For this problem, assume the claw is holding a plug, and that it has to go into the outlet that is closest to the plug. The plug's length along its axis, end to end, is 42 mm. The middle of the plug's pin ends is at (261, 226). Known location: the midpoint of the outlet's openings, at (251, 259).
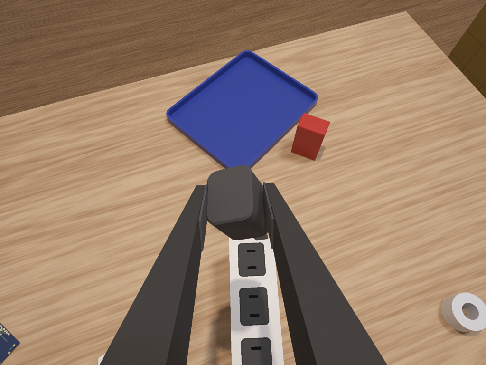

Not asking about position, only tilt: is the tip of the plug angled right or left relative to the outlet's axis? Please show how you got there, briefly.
Tip at (261, 226)
30 mm back along its center line: (239, 204)
If it were straight, that would be at (265, 203)
The difference has a component of 25.9 px left
At about 2.33 px/mm, that's 25.9 / 2.33 = 11.1 mm
Its upper end leans asin(11.1 / 30) = 22° that way, so its tip points right
So: Right
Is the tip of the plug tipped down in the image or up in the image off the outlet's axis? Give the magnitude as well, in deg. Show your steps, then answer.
Tip at (261, 226)
30 mm back along its center line: (239, 204)
If it were straight, that would be at (265, 203)
The difference has a component of 0.3 px up in the image
At about 2.15 px/mm, that's 0.3 / 2.15 = 0.1 mm
Its upper end leans asin(0.1 / 30) = 0° that way
So: 0°
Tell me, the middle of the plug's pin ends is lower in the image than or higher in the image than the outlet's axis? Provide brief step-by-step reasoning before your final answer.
Tip at (261, 226), outlet at (251, 259)
Gap along the axis ≈ 90.6 mm
Pushed straight in, it lands at (254, 266)
Its miss has a component of 7.3 px down in the image
Scale that way ≈ 1.32 px/mm
Offset = 7.3 / 1.32 = 5.5 mm
So: Lower
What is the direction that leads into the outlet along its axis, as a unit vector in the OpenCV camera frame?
[-0.01, 0.45, 0.89]
